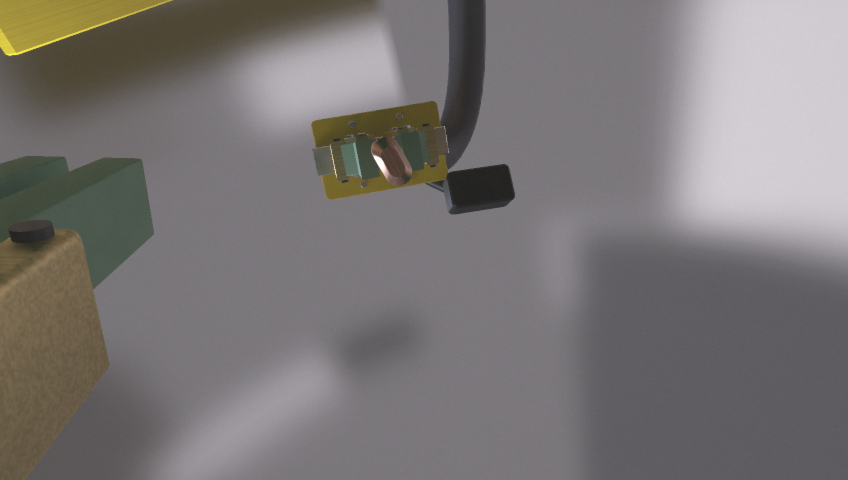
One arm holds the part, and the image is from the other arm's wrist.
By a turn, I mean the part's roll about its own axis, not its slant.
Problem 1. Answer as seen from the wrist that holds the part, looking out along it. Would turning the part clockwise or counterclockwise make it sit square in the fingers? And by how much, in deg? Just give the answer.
19 degrees counterclockwise

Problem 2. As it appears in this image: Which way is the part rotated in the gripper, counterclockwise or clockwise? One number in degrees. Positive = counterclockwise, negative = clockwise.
19

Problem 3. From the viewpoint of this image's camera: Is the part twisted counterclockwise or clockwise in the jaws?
Counterclockwise

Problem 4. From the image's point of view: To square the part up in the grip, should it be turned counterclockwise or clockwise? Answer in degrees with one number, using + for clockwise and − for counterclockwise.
19
